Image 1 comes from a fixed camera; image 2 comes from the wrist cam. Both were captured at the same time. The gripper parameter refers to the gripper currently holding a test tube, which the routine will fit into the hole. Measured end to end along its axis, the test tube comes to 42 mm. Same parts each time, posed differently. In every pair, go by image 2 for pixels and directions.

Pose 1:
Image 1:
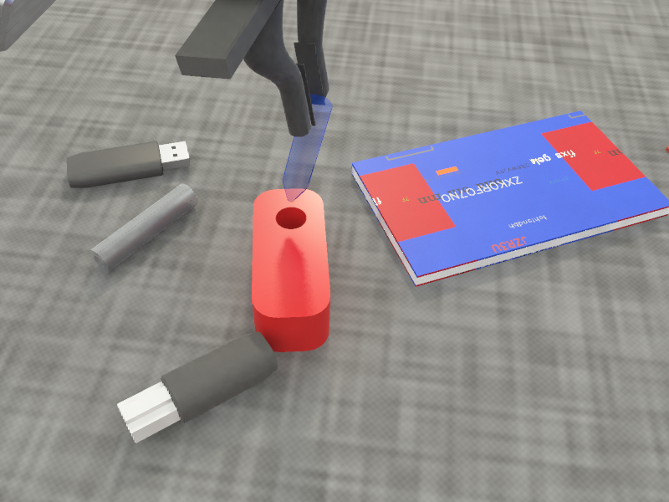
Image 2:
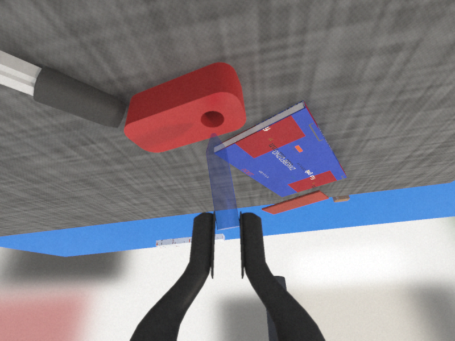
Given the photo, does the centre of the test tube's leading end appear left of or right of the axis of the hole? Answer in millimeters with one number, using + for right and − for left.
+0.2

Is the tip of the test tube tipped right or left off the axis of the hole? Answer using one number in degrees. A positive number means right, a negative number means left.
-6
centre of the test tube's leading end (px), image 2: [213, 134]
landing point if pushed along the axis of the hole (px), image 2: [212, 119]
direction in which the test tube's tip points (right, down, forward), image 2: [-0.16, -0.94, 0.29]

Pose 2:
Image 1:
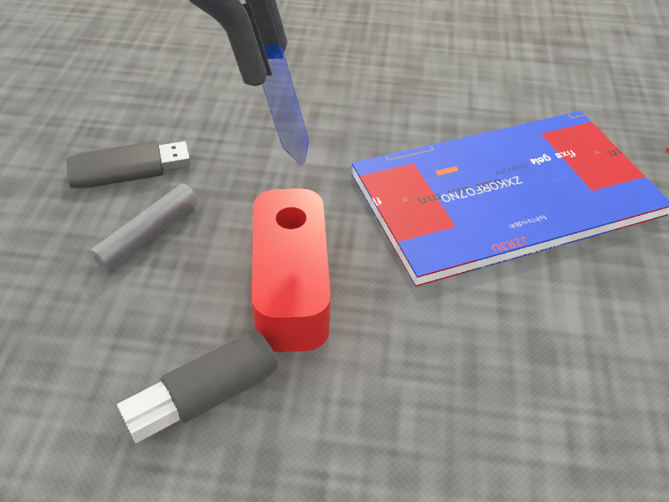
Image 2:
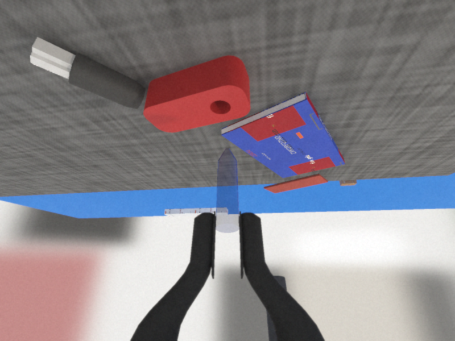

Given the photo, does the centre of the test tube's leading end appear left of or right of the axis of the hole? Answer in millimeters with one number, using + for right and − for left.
+4.1

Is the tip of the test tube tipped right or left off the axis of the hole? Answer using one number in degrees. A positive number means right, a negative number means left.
0
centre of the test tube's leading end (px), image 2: [227, 149]
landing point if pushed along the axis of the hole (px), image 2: [227, 111]
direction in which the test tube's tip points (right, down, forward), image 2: [0.00, -0.79, 0.61]

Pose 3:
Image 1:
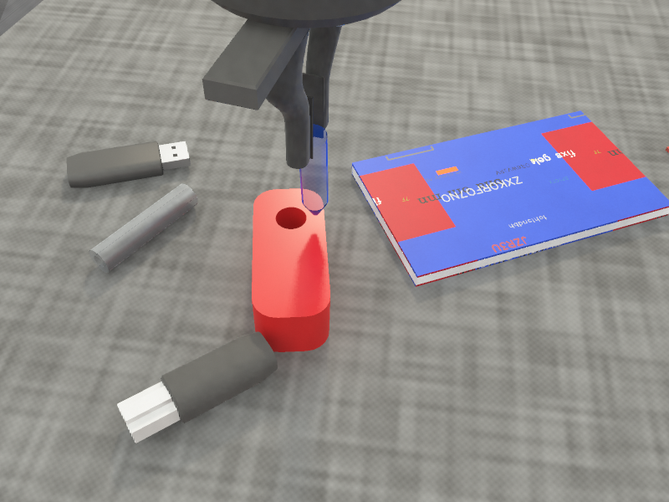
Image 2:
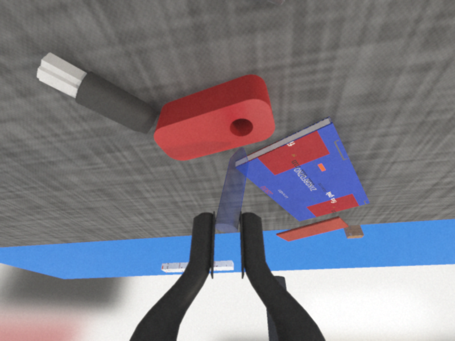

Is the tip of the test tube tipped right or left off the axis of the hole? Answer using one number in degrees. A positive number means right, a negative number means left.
+11
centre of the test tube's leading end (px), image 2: [241, 148]
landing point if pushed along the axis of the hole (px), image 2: [241, 141]
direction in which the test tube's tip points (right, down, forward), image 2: [0.19, -0.80, 0.57]

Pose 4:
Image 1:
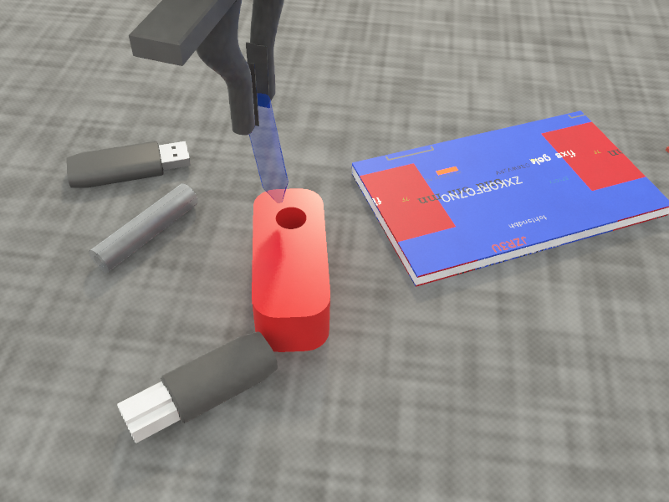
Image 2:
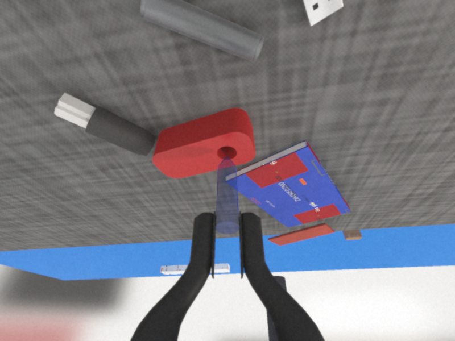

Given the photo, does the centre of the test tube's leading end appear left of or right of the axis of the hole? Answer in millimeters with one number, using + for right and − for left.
+0.1

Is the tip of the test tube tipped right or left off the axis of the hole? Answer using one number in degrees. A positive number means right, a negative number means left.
0
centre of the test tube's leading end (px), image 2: [227, 157]
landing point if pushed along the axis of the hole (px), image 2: [227, 148]
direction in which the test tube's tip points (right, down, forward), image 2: [-0.01, -0.69, 0.72]
